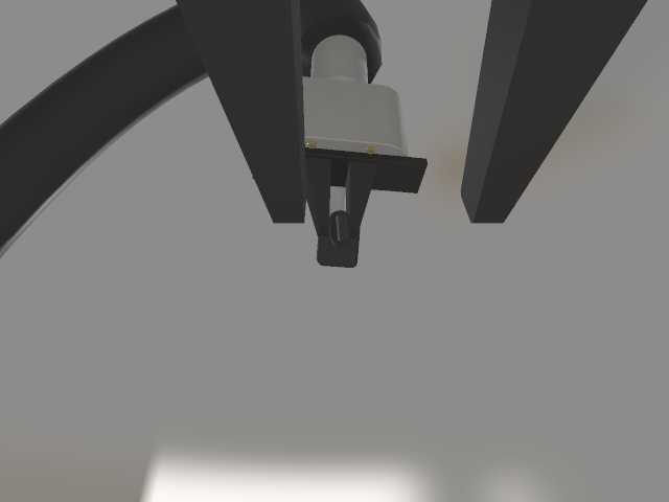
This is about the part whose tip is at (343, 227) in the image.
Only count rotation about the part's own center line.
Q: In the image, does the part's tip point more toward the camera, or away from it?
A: toward
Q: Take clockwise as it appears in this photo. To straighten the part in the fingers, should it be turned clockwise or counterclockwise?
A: clockwise
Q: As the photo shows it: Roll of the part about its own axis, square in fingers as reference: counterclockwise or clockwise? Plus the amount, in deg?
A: 10° counterclockwise
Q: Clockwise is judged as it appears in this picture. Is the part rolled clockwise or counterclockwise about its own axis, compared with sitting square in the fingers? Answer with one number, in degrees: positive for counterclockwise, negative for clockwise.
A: +10
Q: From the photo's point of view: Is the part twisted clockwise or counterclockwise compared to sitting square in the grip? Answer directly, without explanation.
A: counterclockwise
